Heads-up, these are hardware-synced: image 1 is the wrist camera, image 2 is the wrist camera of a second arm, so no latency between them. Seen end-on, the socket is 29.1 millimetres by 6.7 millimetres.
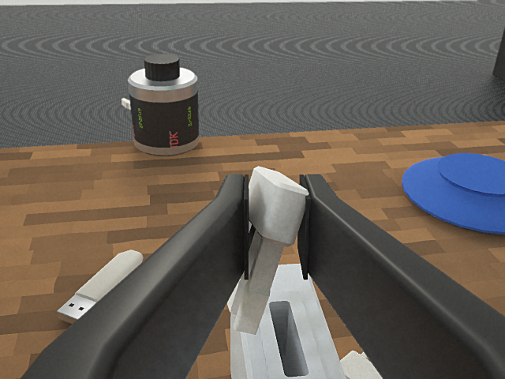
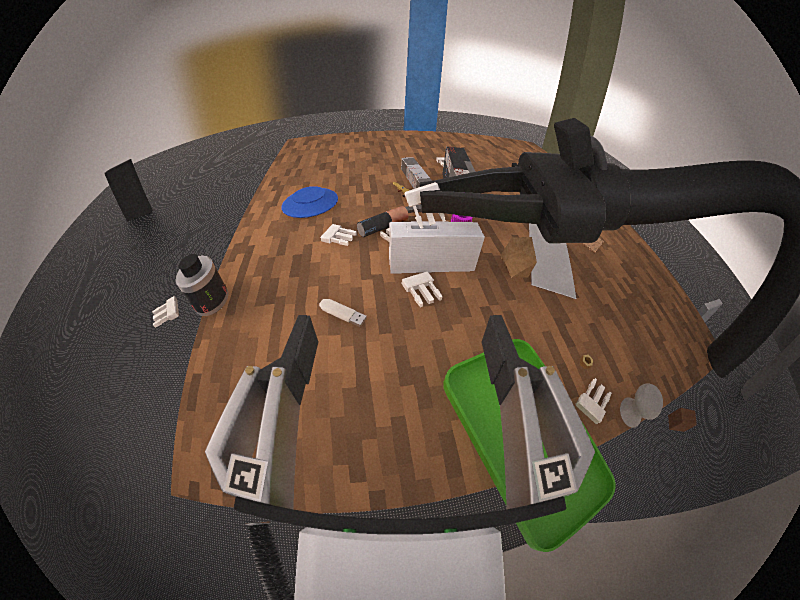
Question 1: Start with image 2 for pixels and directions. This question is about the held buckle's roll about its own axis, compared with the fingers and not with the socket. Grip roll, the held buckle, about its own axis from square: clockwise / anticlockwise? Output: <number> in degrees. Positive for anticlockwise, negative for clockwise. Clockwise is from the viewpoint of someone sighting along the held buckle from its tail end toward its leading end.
11
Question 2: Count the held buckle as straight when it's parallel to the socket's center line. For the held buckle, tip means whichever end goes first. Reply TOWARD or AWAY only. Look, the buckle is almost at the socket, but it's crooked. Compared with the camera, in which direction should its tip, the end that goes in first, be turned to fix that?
AWAY
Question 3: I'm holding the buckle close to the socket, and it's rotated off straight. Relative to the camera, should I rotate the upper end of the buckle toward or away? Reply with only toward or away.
toward
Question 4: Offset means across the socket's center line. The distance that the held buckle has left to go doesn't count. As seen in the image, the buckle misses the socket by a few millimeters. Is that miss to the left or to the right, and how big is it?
To the right, 7.2 mm
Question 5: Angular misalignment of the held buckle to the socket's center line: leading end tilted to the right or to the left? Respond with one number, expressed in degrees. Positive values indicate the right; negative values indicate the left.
24
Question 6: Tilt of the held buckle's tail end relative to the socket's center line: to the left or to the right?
Left
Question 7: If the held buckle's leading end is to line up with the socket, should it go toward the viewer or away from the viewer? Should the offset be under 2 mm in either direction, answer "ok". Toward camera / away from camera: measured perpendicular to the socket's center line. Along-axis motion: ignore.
Away
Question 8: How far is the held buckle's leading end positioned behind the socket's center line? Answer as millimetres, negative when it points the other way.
-13.6
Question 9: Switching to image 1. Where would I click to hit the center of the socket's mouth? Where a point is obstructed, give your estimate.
(287, 335)
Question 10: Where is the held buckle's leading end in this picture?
(237, 311)
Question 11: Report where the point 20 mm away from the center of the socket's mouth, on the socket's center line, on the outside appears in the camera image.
(291, 282)
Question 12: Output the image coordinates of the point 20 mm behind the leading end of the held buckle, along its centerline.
(260, 241)
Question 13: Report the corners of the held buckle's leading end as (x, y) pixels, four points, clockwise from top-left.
(222, 292), (240, 296), (256, 335), (234, 330)
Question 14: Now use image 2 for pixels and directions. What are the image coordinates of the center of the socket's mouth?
(424, 227)
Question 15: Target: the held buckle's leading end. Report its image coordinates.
(432, 223)
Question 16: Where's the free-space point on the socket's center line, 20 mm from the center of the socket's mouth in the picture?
(426, 210)
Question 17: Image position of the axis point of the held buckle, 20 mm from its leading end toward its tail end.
(426, 204)
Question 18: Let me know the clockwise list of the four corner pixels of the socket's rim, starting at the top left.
(410, 225), (438, 225), (439, 228), (411, 229)
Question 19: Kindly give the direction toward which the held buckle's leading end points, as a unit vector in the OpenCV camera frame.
[0.33, 0.80, 0.51]
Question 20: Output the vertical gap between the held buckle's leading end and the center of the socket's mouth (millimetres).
14.3
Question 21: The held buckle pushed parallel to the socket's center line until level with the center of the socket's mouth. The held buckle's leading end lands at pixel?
(430, 235)
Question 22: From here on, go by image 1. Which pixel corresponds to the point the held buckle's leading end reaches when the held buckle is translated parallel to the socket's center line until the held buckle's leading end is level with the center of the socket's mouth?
(237, 349)
